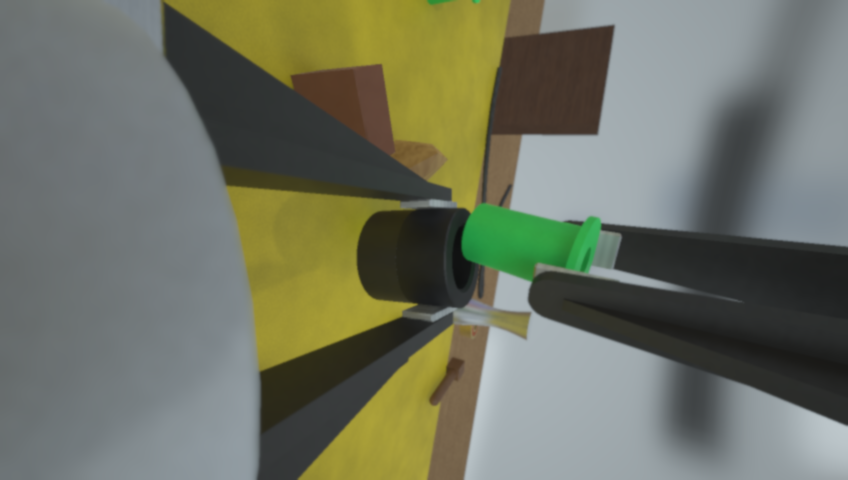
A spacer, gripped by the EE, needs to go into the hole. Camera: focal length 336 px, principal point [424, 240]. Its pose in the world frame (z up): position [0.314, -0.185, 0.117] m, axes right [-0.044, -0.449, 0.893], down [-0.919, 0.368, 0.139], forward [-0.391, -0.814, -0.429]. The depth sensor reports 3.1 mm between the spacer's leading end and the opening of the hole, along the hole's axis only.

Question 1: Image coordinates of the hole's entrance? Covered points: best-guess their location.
[464, 257]

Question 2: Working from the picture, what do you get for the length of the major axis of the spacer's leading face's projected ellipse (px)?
59 px

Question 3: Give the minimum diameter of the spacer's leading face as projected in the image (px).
25 px

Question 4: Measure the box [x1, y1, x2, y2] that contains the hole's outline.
[453, 226, 474, 289]

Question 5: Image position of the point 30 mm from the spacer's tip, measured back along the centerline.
[572, 260]

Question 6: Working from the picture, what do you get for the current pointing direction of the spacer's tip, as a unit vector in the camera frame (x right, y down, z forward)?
[-0.79, -0.27, 0.55]

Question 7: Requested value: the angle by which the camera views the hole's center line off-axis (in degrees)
70 degrees

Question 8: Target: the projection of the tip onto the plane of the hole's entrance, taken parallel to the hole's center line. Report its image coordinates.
[468, 232]

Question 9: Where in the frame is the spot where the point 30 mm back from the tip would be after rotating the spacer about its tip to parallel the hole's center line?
[579, 231]

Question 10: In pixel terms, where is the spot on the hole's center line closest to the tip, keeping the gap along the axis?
[474, 258]

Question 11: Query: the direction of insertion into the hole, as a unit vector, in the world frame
[-0.13, 0.03, -0.99]

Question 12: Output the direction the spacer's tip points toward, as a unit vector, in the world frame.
[0.07, -0.20, -0.98]

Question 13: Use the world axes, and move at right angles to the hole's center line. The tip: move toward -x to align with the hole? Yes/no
Yes

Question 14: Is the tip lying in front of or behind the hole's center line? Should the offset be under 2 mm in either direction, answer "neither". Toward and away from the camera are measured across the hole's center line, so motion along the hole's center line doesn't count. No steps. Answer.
Behind

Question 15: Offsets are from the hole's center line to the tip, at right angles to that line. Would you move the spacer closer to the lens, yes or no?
Yes

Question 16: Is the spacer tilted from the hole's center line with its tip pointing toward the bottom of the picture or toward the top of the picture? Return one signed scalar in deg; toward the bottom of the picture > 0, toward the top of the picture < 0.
-16

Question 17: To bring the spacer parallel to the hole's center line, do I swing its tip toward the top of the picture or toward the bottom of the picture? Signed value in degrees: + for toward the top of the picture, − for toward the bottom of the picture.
-16

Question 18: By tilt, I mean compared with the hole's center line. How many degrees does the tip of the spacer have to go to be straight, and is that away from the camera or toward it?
8°, toward the camera

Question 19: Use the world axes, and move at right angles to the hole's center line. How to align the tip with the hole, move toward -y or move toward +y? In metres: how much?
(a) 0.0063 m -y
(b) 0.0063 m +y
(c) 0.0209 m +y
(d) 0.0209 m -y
b

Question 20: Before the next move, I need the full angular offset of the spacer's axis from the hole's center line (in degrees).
18 degrees
